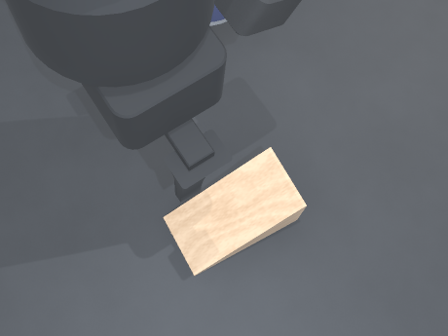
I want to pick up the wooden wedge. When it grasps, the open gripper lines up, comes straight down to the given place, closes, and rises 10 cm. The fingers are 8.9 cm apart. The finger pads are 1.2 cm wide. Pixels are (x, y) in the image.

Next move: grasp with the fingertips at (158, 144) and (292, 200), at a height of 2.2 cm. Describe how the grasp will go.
A finger hits the wooden wedge on the way in.
